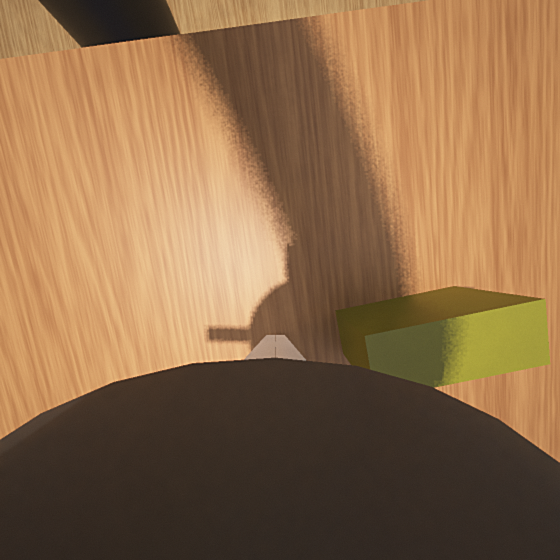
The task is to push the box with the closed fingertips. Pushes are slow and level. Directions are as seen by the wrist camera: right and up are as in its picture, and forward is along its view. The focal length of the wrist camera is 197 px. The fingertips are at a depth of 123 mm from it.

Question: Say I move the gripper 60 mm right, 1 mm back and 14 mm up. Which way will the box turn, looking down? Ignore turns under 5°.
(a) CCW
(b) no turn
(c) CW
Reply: c
